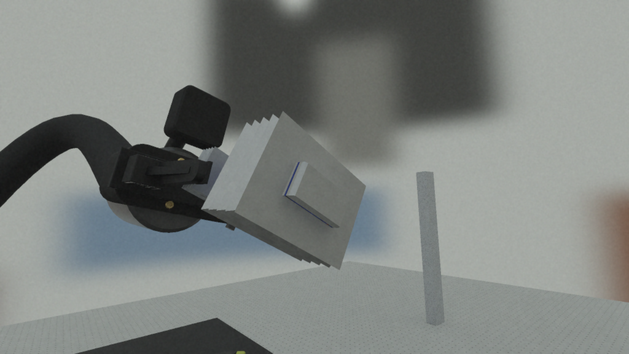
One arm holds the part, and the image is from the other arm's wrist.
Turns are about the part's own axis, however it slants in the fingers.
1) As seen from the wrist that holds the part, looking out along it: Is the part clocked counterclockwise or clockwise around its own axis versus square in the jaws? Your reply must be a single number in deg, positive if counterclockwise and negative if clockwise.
15
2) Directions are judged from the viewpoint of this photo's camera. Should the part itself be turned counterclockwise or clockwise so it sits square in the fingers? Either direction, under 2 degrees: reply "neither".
counterclockwise
